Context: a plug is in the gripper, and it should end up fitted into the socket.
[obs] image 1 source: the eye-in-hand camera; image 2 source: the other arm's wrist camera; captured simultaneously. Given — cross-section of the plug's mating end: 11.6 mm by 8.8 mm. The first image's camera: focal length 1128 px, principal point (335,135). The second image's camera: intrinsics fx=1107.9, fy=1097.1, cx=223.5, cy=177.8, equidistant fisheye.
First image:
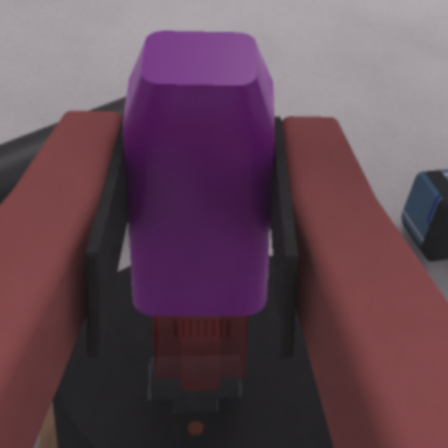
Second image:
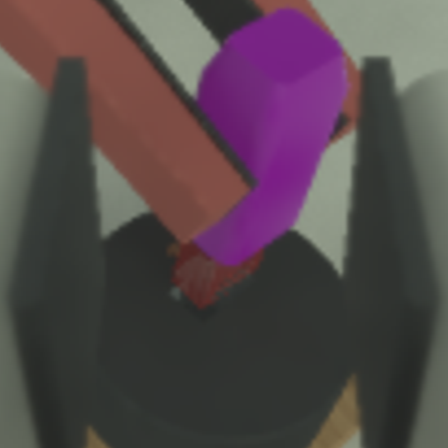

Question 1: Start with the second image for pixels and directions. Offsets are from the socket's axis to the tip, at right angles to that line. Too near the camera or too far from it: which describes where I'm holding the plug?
Too near the camera.
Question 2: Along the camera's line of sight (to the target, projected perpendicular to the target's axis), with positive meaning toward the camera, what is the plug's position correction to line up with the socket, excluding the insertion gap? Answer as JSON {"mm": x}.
{"mm": -1}
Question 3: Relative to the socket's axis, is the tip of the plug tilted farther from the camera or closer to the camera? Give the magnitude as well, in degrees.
1° closer
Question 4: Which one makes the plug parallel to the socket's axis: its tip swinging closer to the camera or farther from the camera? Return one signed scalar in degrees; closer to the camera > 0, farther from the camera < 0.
-1
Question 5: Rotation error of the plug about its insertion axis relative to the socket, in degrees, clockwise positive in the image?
+2
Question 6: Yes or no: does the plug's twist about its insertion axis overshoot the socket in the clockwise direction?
Yes
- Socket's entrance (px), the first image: (195,376)
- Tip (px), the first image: (201,359)
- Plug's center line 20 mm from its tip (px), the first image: (200,249)
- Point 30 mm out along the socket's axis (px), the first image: (195,207)
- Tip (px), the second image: (214,275)
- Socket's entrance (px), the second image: (213,285)
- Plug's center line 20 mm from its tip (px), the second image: (240,192)
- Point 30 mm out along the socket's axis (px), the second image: (254,161)
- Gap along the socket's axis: 4 mm
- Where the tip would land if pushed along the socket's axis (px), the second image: (210,288)
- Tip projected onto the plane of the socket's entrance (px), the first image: (201,376)
